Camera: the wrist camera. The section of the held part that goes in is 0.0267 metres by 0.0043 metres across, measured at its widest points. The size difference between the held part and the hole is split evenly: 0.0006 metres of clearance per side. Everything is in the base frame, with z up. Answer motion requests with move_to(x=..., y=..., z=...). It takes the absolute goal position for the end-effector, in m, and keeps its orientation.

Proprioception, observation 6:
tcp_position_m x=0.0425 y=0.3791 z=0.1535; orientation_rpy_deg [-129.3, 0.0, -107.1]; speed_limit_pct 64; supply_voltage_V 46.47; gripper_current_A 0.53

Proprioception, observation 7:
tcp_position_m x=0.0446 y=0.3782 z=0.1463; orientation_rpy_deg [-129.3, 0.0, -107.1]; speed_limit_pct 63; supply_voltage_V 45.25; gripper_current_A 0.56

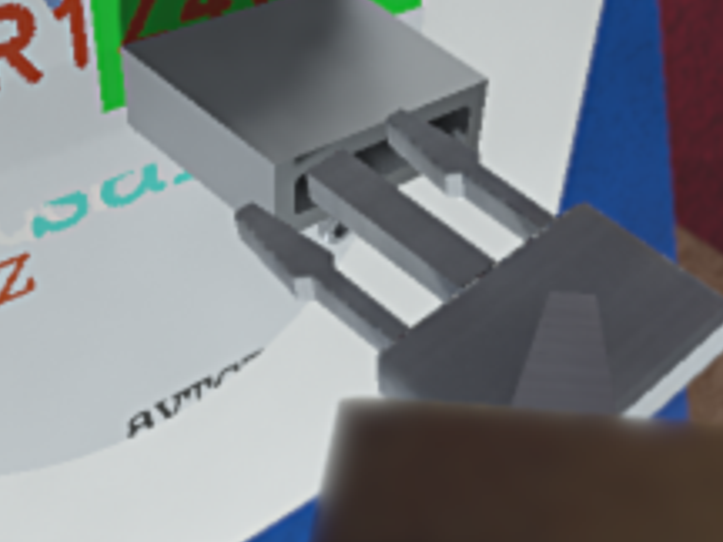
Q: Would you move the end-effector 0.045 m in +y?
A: move_to(x=0.0446, y=0.4232, z=0.1463)
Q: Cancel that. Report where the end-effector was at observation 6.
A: x=0.0425 y=0.3791 z=0.1535
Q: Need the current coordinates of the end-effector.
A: x=0.0446 y=0.3782 z=0.1463
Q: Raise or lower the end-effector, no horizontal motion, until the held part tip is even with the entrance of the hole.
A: move_to(x=0.0446, y=0.3782, z=0.1438)
